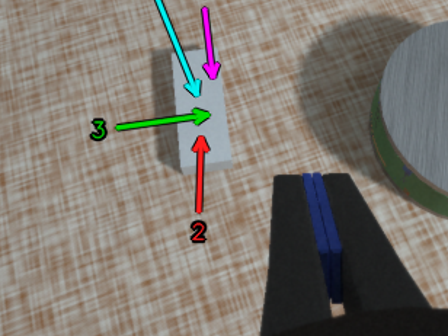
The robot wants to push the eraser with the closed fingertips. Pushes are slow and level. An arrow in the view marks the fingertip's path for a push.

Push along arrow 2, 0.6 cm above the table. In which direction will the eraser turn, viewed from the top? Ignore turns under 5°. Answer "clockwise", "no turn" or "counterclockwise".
no turn
